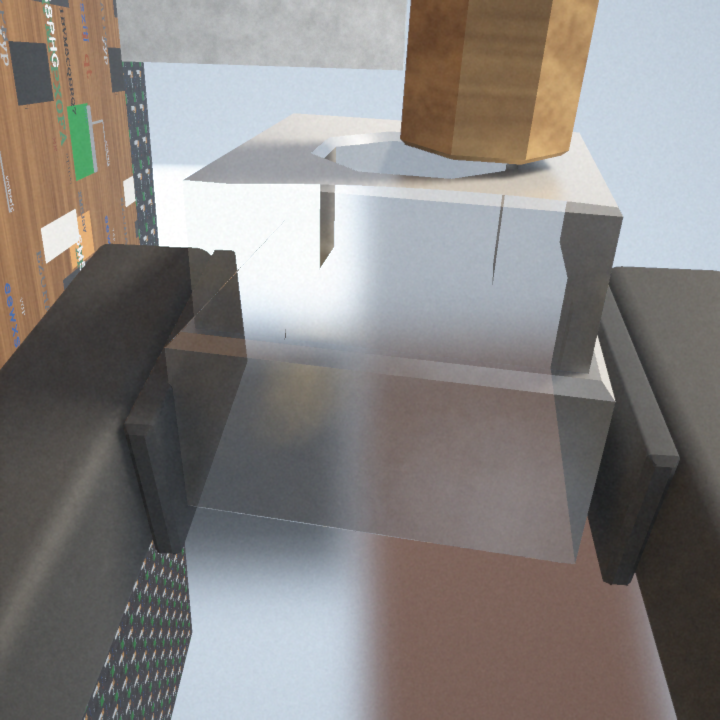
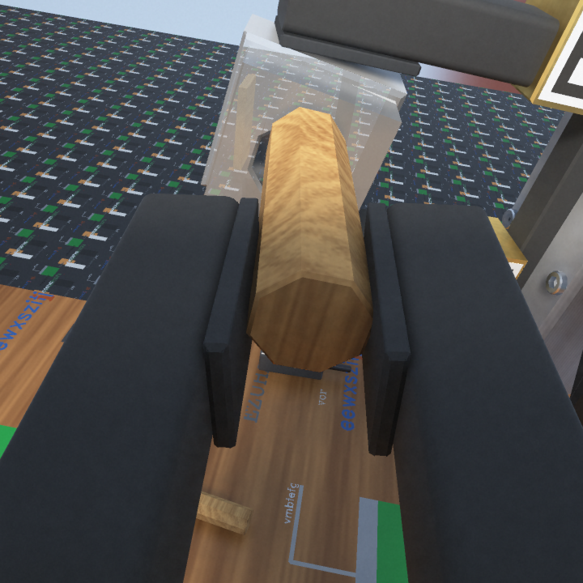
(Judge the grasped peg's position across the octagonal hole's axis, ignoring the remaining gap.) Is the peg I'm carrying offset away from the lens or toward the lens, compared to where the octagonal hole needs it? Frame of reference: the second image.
It's offset toward the lens.
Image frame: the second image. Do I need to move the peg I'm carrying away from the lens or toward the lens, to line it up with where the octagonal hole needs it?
I need to move it away from the lens.
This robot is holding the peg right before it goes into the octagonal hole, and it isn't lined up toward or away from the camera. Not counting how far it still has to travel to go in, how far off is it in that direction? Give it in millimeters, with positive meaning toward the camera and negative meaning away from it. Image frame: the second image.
+4.2 mm
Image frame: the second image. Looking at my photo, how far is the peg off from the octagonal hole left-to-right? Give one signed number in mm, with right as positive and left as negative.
+1.3 mm
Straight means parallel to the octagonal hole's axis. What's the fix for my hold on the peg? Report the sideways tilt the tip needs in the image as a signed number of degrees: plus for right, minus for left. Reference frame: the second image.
2°
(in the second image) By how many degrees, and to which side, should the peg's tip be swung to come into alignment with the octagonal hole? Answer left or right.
2 degrees, right
